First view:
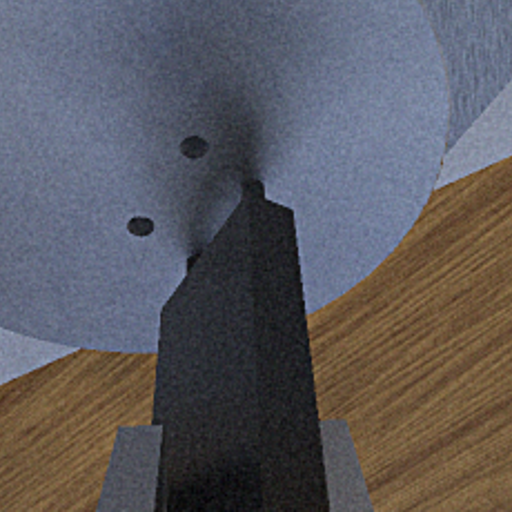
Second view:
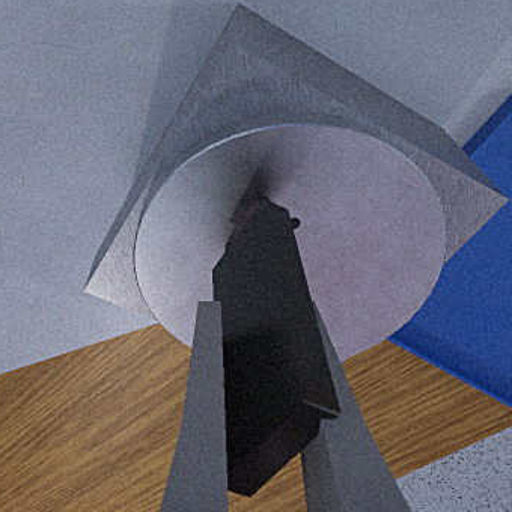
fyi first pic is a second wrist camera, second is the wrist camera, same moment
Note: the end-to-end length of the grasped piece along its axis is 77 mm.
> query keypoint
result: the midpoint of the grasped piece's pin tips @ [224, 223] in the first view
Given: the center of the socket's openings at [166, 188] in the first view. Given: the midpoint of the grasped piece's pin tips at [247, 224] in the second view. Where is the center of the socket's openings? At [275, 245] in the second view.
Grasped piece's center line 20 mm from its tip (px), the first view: [224, 318]
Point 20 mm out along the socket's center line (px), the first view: [158, 280]
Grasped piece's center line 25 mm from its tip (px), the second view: [253, 275]
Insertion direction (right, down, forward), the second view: [0.00, -0.46, 0.89]
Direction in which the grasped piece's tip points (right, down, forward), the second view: [0.00, -0.46, 0.89]
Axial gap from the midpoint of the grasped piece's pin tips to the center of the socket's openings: 0.2 mm
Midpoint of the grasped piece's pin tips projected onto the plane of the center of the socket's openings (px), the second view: [247, 224]
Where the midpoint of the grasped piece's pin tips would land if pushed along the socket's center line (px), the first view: [224, 223]

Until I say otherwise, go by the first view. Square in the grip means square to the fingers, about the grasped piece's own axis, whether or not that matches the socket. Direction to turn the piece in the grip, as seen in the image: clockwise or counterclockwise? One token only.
counterclockwise

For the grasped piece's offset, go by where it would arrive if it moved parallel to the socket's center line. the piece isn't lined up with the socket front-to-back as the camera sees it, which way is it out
back, away from the camera

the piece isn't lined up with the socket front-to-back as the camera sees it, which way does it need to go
forward, toward the camera

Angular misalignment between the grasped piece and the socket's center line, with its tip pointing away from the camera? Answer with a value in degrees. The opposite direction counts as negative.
0.0
